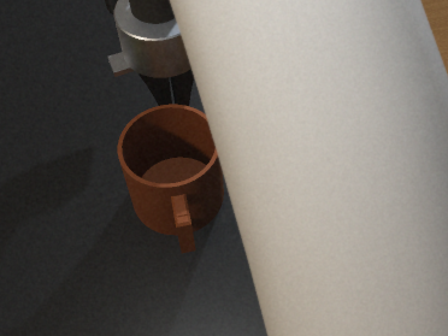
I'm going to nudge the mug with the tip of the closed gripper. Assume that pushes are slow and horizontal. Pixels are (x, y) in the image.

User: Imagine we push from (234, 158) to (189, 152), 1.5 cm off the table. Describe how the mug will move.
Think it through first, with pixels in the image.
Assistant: In the image, it goes mostly left.
The center of mass is at (175, 180). Projected to the push's height, it's at (177, 190).
The push's line passes above the center of mass.
Pushing left, above the center of mass, turns it counterclockwise.
Answer: It slides, and turns counterclockwise by about 30° (seen from above).
